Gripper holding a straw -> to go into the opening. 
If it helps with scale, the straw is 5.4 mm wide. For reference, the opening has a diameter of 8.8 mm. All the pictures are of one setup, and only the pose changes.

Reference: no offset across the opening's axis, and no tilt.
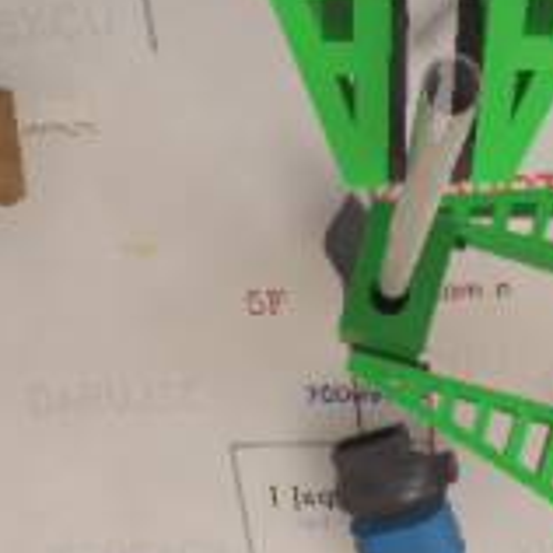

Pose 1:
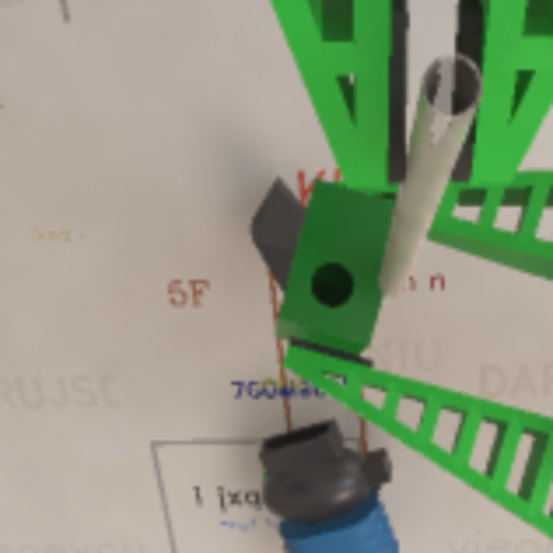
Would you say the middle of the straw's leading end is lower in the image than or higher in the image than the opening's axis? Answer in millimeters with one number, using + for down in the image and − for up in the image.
-0.3
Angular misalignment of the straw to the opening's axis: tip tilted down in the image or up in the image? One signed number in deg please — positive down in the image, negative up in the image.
0
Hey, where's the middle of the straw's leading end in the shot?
(392, 282)

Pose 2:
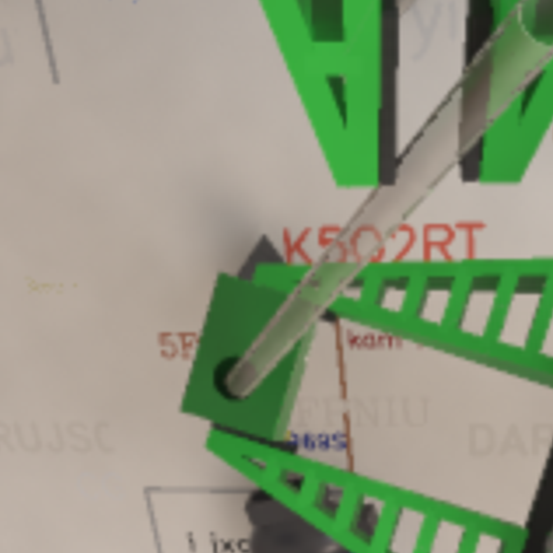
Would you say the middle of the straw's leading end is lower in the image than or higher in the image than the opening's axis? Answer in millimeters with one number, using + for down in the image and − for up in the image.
1.0
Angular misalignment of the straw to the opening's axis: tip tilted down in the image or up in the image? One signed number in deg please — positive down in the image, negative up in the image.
12
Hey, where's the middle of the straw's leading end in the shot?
(240, 383)

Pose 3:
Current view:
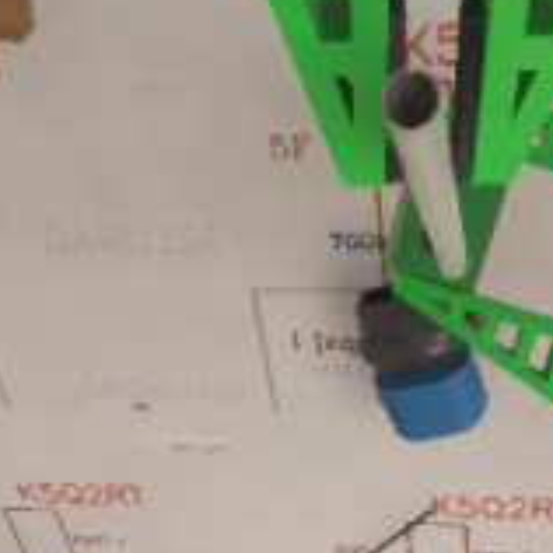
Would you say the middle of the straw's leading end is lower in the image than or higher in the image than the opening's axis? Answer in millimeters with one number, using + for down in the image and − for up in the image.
4.1
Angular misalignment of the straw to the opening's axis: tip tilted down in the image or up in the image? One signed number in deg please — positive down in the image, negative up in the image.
11
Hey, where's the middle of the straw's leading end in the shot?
(453, 264)

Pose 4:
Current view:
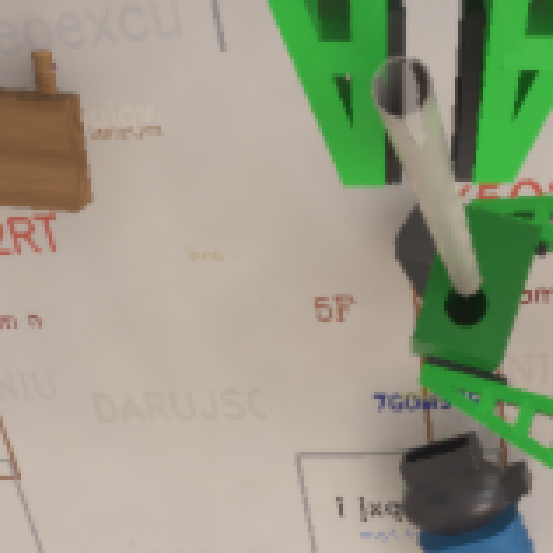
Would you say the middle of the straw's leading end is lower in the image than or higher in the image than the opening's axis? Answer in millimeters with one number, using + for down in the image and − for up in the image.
-4.2
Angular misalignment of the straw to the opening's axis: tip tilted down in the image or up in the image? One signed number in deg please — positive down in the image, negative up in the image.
0
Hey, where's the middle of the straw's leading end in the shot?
(467, 281)

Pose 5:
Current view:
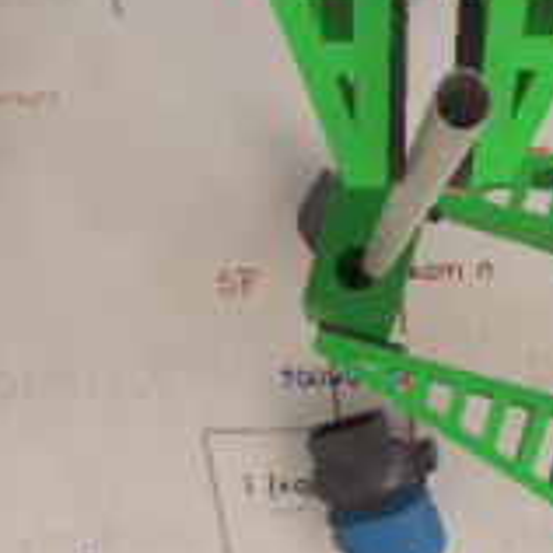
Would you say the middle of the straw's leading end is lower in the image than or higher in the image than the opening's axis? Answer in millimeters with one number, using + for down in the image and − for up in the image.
-0.6
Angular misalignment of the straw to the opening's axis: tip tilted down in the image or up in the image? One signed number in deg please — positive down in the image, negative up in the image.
-2
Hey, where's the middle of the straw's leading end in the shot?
(376, 263)

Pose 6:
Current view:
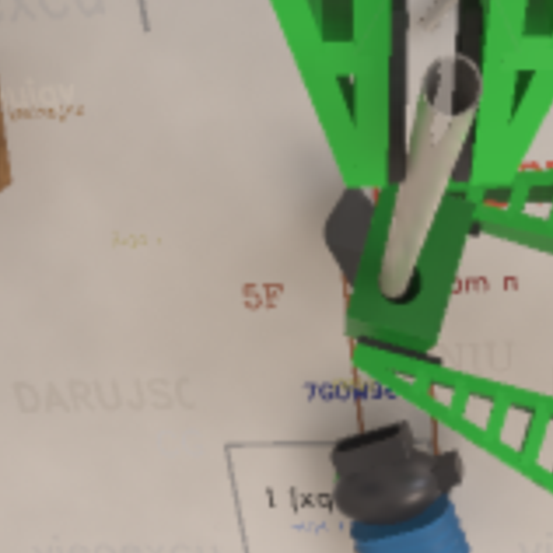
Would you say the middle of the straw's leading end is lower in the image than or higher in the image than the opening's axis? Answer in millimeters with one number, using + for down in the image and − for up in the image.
0.2
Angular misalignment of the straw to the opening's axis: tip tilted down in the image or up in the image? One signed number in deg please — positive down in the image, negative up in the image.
0
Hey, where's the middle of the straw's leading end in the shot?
(392, 282)

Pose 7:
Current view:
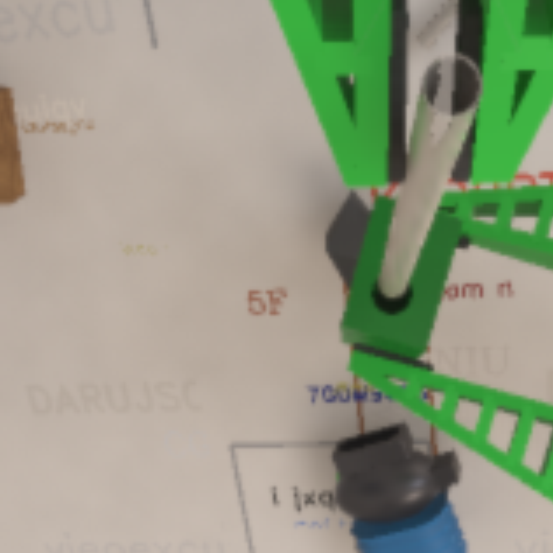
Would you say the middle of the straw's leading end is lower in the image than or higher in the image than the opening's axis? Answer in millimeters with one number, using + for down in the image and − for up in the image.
-0.1
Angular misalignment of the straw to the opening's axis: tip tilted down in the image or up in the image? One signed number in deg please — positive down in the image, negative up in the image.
0
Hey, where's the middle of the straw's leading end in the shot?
(392, 283)
